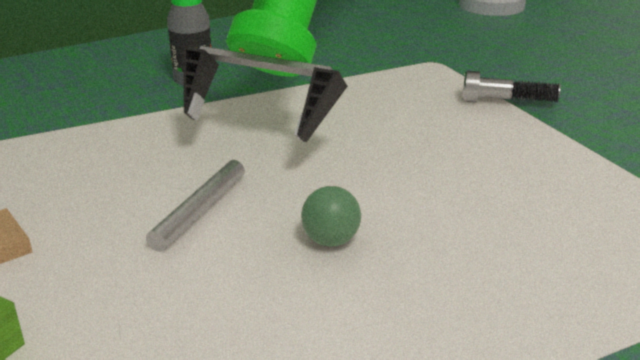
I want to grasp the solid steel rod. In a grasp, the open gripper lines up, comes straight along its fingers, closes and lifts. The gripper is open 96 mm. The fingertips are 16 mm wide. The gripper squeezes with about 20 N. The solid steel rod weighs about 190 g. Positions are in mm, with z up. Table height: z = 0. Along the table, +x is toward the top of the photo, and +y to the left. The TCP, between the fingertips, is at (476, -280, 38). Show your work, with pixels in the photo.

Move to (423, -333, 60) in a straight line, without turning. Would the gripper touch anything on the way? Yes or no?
Path of the gripper's tip: (243, 127) to (307, 131)
Height above the table: 38 mm to 60 mm
Nothing is in the way.
Answer: No
